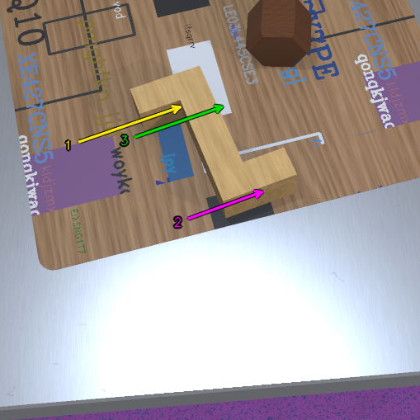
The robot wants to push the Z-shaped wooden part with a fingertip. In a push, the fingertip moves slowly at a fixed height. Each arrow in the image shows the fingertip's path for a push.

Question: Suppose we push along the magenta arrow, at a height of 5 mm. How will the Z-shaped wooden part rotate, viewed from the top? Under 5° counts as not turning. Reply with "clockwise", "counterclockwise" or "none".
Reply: counterclockwise
